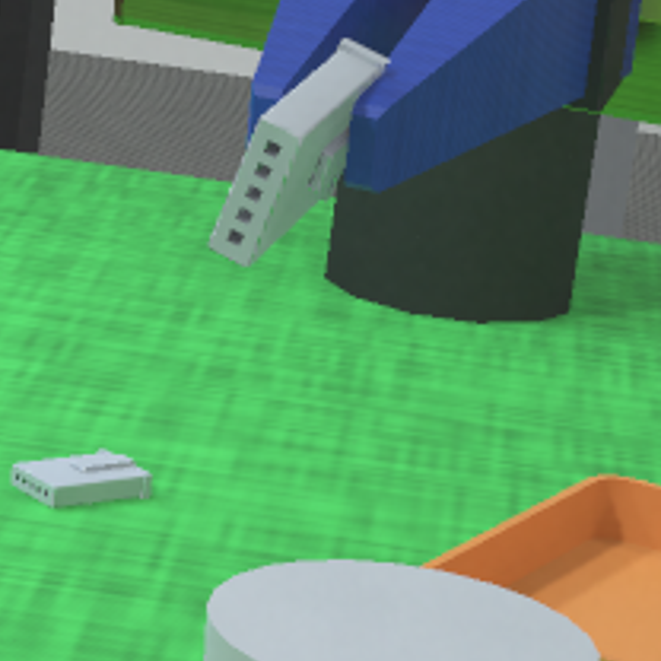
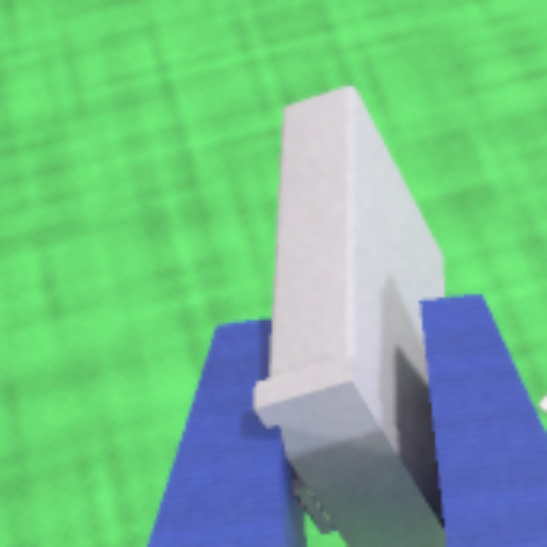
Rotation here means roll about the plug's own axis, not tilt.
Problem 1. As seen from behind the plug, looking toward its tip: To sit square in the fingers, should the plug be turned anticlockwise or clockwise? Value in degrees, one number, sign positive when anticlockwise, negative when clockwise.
-16
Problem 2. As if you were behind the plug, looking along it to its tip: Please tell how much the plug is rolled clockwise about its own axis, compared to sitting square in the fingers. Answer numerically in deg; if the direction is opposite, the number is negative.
-16
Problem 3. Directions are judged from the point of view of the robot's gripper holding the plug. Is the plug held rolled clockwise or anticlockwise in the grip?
anticlockwise
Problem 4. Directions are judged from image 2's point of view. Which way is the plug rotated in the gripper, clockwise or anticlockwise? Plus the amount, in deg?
anticlockwise, 16°
